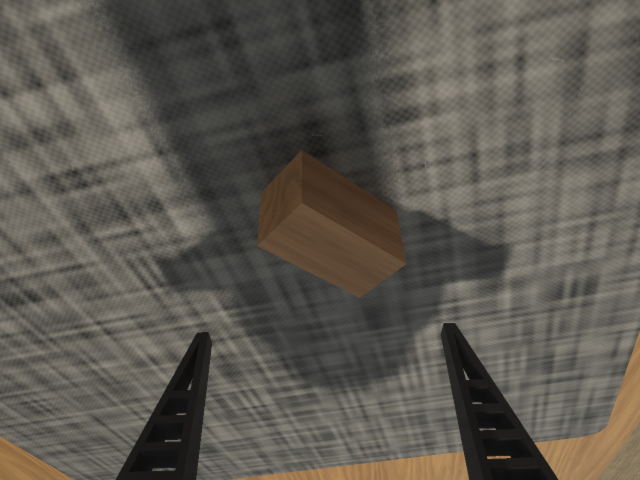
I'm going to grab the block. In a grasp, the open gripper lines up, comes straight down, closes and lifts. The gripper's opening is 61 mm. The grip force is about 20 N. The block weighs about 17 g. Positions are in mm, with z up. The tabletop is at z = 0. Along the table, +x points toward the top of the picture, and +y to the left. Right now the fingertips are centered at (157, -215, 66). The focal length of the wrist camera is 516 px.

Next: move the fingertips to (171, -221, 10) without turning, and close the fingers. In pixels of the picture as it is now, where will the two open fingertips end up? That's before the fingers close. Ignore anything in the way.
(244, 162) and (436, 154)

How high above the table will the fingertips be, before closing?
10 mm

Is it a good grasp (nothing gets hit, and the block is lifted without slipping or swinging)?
No.
